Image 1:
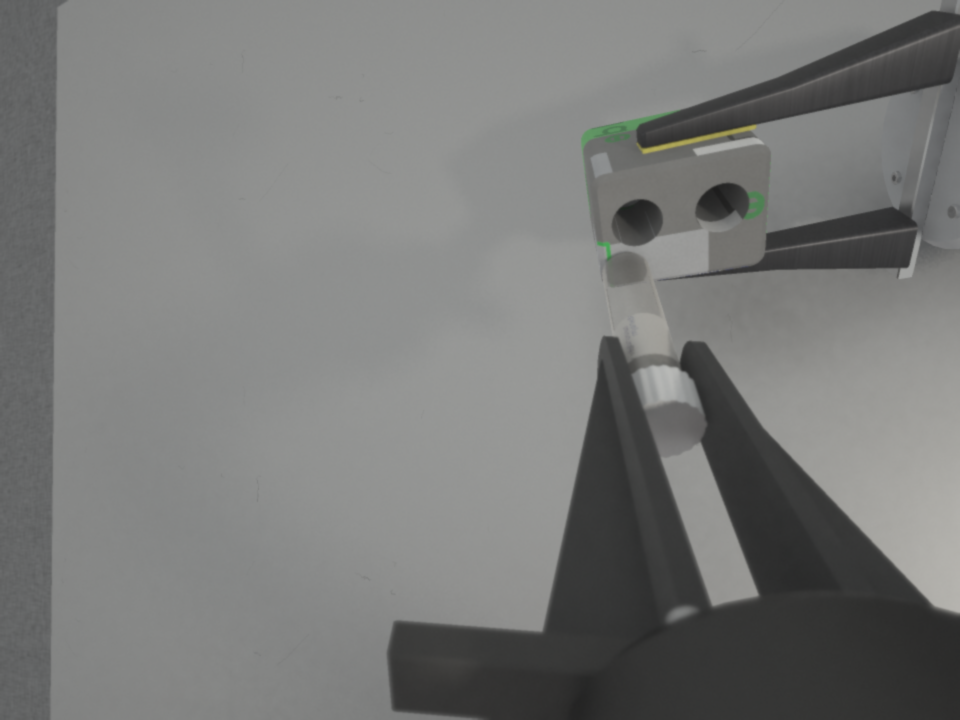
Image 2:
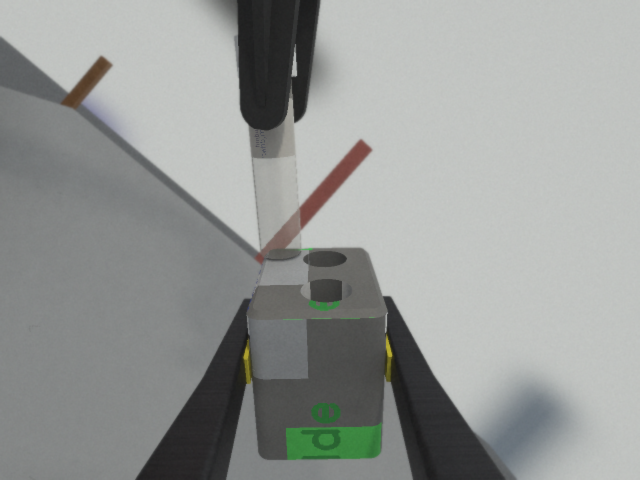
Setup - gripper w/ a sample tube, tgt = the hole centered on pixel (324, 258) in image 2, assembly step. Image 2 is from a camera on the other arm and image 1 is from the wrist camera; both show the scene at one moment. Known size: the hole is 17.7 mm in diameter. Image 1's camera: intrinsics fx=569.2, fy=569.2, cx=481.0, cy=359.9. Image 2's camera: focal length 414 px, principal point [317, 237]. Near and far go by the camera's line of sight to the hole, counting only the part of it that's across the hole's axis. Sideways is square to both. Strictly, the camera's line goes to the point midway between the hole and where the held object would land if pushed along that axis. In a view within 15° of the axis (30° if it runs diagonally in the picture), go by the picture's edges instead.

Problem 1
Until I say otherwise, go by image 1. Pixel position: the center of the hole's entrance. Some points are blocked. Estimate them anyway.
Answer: [637, 223]
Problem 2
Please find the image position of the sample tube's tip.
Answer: [625, 271]
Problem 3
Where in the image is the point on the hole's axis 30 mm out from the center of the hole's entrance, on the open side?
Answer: [650, 262]
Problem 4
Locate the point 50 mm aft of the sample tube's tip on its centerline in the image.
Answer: [645, 353]
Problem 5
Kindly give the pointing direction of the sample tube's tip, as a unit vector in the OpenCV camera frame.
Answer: [0.08, -0.62, 0.78]
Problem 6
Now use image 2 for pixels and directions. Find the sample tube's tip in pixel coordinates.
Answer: [281, 253]
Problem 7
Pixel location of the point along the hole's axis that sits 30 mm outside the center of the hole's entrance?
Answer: [323, 185]
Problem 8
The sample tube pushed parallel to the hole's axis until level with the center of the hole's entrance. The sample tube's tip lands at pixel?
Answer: [281, 254]
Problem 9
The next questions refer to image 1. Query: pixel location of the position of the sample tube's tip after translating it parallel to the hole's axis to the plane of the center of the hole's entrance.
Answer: [625, 270]
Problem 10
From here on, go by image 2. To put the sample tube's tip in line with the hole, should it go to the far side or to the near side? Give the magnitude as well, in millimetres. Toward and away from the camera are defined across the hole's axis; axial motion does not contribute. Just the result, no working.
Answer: near side, 6 mm
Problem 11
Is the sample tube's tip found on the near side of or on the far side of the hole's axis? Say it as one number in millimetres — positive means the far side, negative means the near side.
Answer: 6
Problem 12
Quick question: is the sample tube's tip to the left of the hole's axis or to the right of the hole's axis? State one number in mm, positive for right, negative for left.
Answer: -18
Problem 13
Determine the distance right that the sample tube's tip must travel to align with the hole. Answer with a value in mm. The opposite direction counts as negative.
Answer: 18
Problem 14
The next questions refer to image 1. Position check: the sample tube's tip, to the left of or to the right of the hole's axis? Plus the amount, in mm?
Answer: left, 9 mm
